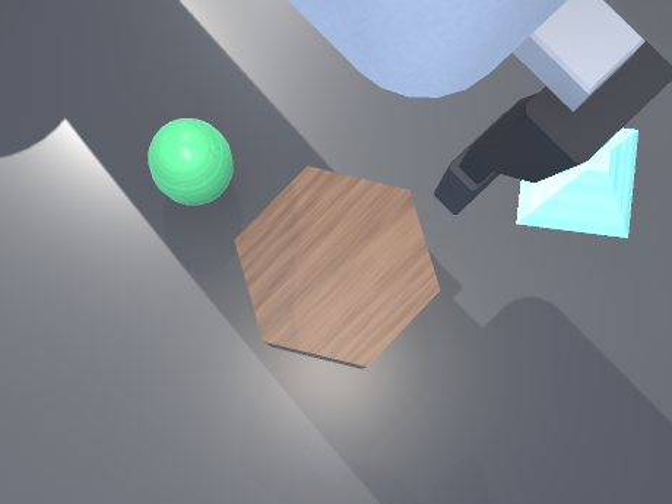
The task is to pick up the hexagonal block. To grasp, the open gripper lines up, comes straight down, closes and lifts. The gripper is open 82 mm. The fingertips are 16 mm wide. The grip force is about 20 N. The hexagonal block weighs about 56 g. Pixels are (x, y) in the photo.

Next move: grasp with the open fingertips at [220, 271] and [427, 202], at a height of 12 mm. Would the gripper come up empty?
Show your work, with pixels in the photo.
Way in: clear.
The fingers overlap it by 15 mm from their tips.
Width at the pads: 63 mm
Once gripped, the pads press on it head-on.
Weight: about 56 g
Center of mass: [336, 273], 15 mm horizontally from the middle of where it's gripped
The pads can hold that.
Answer: No.
